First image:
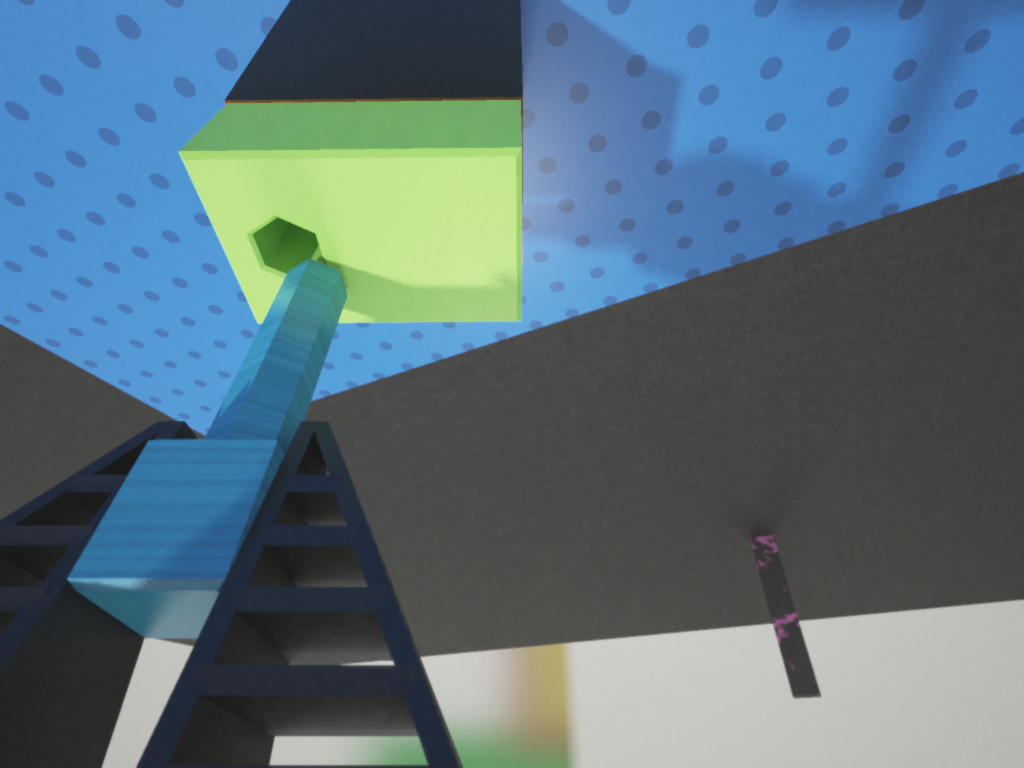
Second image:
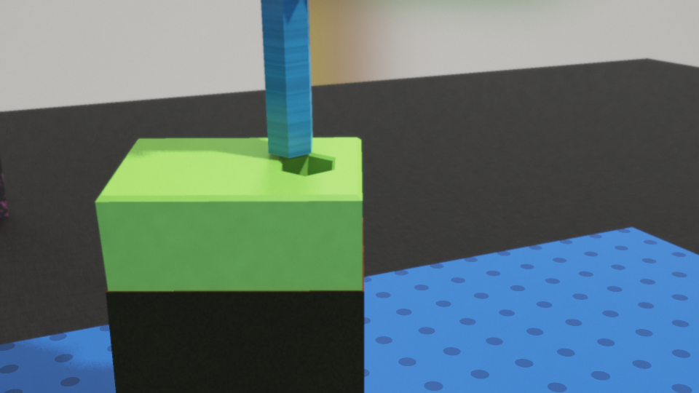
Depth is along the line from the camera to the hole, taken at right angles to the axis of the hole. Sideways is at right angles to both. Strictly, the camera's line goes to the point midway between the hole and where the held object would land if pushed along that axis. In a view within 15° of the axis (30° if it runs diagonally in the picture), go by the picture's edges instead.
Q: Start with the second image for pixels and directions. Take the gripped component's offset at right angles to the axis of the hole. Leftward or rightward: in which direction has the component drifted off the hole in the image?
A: Leftward
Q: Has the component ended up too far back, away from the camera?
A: Yes
